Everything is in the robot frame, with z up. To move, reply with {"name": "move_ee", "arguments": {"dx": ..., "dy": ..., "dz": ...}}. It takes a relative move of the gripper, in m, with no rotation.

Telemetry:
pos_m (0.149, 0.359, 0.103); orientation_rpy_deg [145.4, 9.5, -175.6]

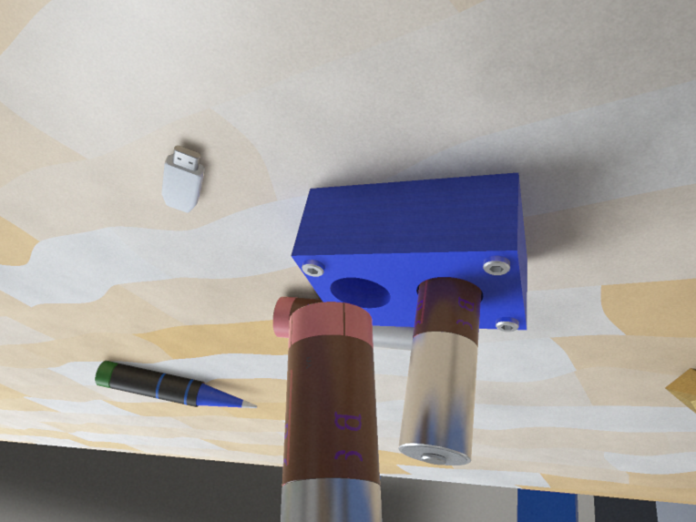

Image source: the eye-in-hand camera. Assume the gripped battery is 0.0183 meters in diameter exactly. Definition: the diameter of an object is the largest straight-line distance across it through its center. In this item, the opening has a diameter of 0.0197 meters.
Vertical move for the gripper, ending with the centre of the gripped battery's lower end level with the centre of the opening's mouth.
{"name": "move_ee", "arguments": {"dx": 0.000, "dy": 0.000, "dz": -0.030}}
